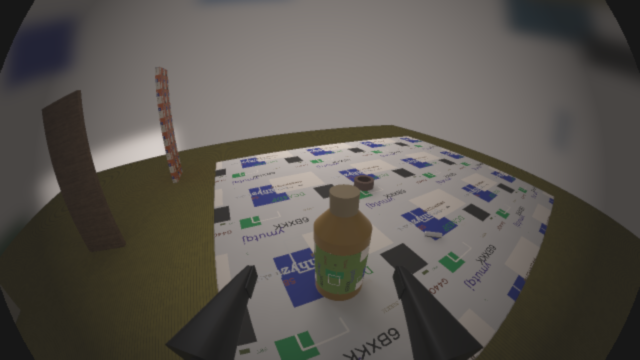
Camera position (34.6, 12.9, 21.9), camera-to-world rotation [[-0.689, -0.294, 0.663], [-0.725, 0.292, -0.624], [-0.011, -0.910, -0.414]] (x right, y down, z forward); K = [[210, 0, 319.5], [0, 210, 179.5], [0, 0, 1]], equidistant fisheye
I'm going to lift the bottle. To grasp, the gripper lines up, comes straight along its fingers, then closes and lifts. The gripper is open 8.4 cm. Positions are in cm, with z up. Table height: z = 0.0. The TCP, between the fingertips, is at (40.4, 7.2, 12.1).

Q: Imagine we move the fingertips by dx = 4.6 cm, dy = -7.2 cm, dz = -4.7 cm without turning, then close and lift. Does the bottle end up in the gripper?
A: Yes

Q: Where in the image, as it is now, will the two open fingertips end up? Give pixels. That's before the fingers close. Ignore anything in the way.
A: (302, 240) and (382, 239)

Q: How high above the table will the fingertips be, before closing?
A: 7.4 cm
